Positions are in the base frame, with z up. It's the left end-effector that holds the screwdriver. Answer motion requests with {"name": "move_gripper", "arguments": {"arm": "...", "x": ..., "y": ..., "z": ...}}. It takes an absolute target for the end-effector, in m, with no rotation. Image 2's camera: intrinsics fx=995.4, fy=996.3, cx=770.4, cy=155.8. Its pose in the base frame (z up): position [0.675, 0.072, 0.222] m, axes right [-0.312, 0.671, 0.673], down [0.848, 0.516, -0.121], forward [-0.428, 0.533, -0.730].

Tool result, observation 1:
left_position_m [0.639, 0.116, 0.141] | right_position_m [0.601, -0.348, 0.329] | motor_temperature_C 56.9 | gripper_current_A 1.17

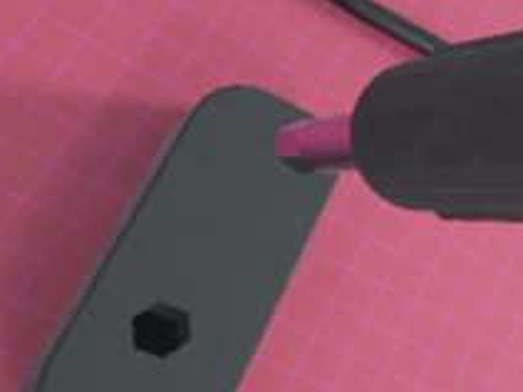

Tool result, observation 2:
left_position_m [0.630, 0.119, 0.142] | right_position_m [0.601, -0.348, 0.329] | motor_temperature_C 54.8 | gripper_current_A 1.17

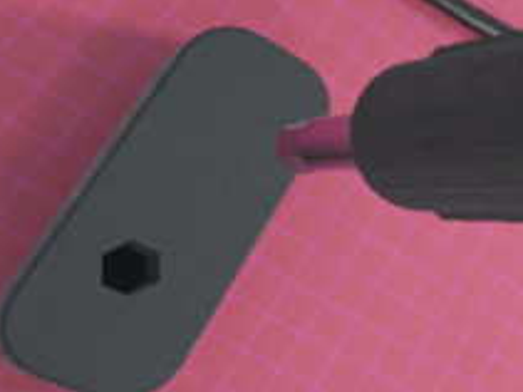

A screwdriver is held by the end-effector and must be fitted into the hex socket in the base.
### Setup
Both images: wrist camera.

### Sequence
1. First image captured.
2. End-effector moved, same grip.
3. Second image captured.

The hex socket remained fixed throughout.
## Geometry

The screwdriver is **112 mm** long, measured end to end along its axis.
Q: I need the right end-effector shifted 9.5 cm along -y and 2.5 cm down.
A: {"name": "move_gripper", "arguments": {"arm": "right", "x": 0.601, "y": -0.443, "z": 0.304}}
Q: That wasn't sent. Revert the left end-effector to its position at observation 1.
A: {"name": "move_gripper", "arguments": {"arm": "left", "x": 0.639, "y": 0.116, "z": 0.141}}
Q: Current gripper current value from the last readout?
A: 1.17 A
